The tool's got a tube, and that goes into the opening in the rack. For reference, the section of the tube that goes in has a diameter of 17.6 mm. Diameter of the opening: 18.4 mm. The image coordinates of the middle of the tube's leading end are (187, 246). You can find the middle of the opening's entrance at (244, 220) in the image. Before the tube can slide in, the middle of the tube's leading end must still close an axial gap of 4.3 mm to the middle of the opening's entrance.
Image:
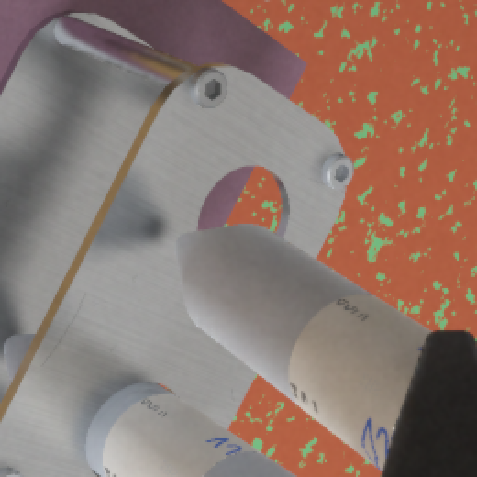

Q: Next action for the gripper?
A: Swing the tube's back end 4 degrees toward the top of the picture and 6 degrees further from the camera, pivoting on its tip. Move the tube 8 mm toward the top of the picture and 12 mm further from the camera. Then guide it straight in.
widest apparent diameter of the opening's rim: 113 px
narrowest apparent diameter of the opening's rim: 86 px
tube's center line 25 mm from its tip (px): (270, 304)
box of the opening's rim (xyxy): [197, 165, 289, 274]
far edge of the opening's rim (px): (281, 240)
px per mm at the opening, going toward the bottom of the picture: 6.2
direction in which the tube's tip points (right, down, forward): [-0.60, -0.41, 0.68]
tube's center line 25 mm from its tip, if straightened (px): (289, 300)
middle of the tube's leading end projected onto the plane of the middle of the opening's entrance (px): (171, 237)
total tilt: 7 degrees
